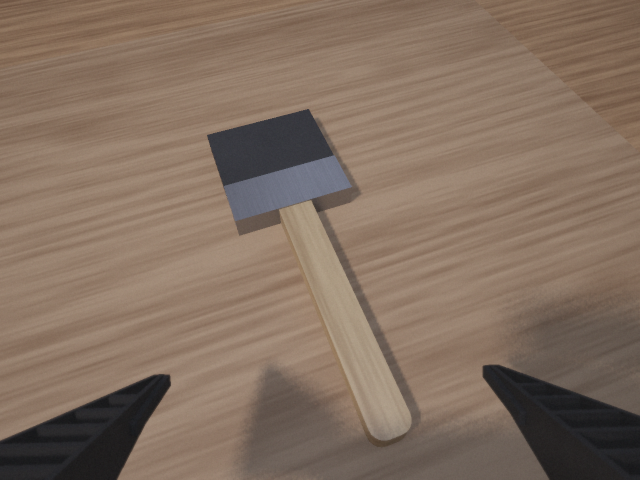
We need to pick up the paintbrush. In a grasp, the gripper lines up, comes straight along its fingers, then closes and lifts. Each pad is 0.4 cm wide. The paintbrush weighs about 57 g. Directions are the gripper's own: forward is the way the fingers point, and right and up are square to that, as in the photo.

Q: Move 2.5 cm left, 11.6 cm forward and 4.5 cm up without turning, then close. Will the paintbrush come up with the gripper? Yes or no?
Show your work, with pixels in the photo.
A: Open fingertips: (185, 207) and (366, 201)
Their height above the table: 0.6 cm
Way in: clear.
The fingers overlap it by 1.2 cm from their tips.
Width at the pads: 4.7 cm
Once gripped, the pads press on it about 25° from head-on.
Weight: about 57 g
Center of mass: (295, 210)
The pads can hold that.
Answer: Yes

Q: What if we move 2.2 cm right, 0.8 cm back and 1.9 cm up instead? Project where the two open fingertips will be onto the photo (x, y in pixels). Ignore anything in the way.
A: (231, 330) and (567, 320)

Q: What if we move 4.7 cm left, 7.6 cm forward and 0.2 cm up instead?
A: (123, 306) and (330, 299)

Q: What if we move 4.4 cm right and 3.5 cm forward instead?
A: (310, 335) and (563, 327)
